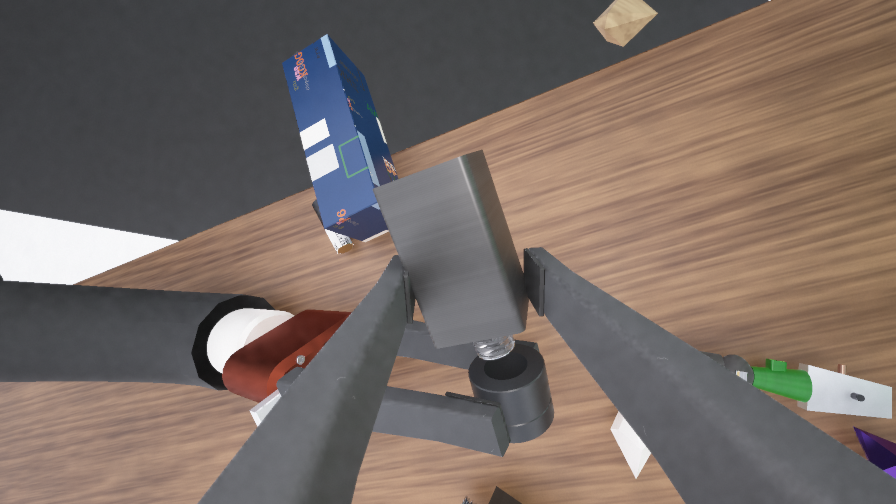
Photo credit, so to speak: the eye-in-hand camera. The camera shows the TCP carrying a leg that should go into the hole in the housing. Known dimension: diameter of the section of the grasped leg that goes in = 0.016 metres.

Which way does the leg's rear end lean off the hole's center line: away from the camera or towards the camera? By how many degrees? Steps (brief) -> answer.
If it were straight, the leg would be seen about 57° from end-on
It's seen about 61° from end-on
Its rear end leans 61 - 57 = 4° away from the camera, so its tip points towards the camera
Answer: 4° away
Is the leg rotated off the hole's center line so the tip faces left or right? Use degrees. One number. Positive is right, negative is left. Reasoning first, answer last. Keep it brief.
Tip at (496, 348)
50 mm back along its center line: (453, 230)
If it were straight, that would be at (467, 228)
The difference has a component of 14.5 px left
At about 2.78 px/mm, that's 14.5 / 2.78 = 5.2 mm
Its rear end leans asin(5.2 / 50) = 6° that way, so its tip points right
Answer: 6
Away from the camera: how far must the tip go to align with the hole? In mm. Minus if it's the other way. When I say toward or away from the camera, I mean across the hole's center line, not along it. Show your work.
Tip at (496, 348), hole at (505, 365)
Gap along the axis ≈ 7.7 mm
Pushed straight in, it lands at (500, 365)
Its miss has a component of 0.8 px away from the camera
Scale that way ≈ 1.54 px/mm
Offset = 0.8 / 1.54 = 0.5 mm
Answer: -0.5
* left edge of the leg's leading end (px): (479, 354)
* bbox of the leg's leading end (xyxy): [478, 338, 514, 360]
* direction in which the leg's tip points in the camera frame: [0.34, 0.92, 0.20]
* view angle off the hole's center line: 55°
